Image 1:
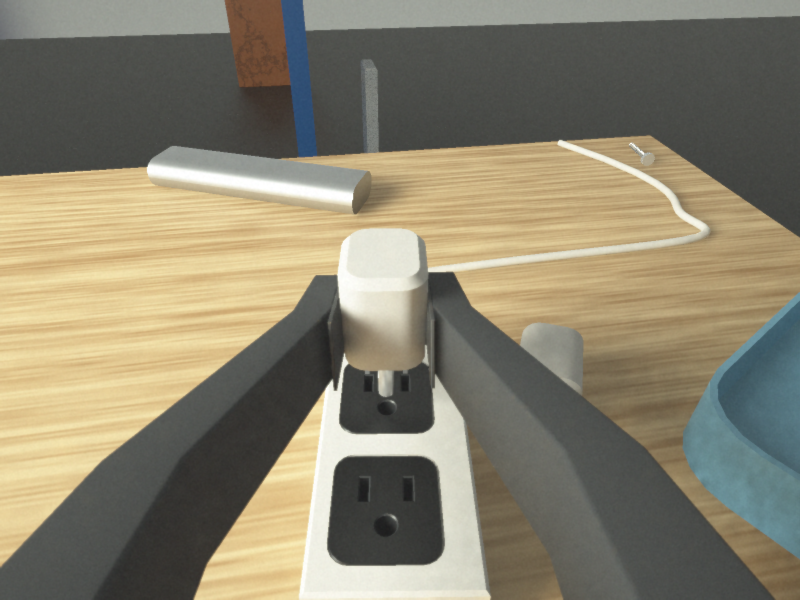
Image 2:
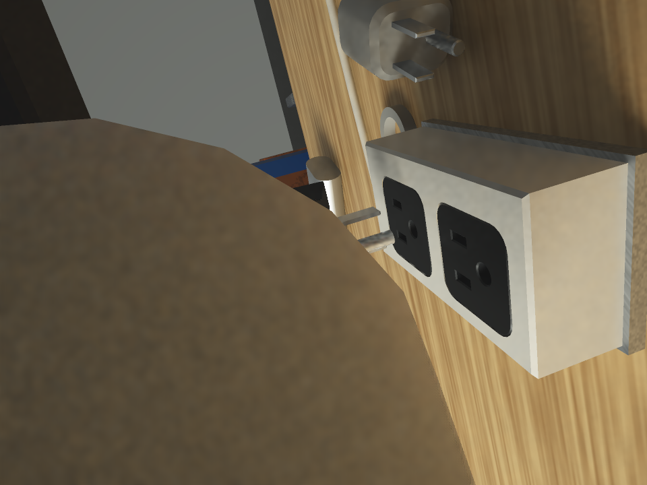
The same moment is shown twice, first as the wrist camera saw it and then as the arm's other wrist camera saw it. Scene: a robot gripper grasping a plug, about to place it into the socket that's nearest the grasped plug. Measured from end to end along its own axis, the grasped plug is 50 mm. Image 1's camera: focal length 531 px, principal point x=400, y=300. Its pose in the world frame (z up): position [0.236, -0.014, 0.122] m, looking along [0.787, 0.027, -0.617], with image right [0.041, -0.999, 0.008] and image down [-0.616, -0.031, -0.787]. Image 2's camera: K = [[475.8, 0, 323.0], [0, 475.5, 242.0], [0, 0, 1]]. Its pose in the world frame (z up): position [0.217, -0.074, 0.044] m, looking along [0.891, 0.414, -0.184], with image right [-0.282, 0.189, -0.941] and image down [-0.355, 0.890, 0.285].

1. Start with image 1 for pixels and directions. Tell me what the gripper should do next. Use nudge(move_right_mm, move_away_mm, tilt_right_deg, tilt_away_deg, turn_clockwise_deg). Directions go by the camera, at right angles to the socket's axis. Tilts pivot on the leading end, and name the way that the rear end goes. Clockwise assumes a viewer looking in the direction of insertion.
nudge(0.2, 0.0, 1, 0, 0)
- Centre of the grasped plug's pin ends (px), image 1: x=386, y=378
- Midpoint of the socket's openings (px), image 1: x=387, y=393
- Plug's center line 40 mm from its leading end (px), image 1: x=383, y=280
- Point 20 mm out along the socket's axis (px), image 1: x=386, y=350
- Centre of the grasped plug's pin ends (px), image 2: x=386, y=231
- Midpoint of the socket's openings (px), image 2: x=405, y=224
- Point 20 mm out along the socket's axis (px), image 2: x=351, y=241
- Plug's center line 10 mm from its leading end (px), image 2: x=359, y=239
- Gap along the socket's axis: 7 mm
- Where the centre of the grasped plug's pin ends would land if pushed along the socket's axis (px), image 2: x=405, y=225
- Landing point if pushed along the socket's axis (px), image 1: x=386, y=393
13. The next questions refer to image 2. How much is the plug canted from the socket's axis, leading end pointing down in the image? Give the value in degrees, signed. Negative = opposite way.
0
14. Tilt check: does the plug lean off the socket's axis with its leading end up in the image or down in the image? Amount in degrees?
0°
